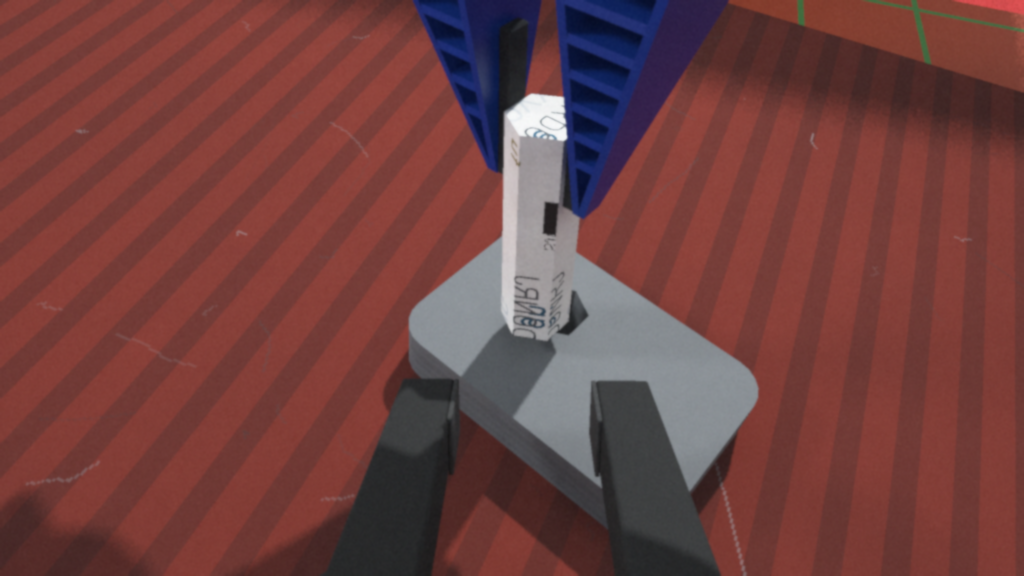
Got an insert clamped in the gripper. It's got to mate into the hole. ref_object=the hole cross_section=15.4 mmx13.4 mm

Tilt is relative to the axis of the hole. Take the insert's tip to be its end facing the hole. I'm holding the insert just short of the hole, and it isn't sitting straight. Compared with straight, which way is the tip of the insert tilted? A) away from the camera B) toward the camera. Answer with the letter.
B
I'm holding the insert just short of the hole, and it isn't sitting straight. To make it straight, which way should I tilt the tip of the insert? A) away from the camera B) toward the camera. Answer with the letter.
A
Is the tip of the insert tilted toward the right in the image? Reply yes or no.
yes
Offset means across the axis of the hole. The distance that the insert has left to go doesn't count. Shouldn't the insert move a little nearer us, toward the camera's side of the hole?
No
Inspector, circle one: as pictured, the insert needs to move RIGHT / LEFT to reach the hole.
Right
